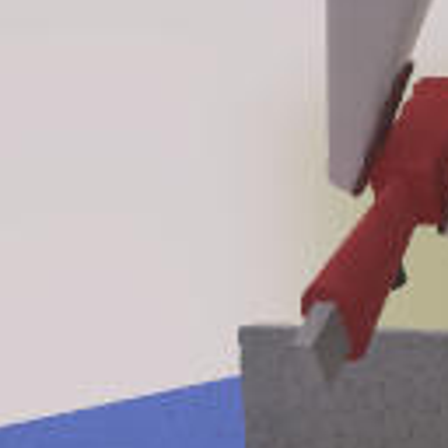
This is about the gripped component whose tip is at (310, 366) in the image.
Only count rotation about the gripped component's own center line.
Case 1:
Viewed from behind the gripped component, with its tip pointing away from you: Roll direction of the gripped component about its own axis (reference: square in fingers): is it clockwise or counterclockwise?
clockwise
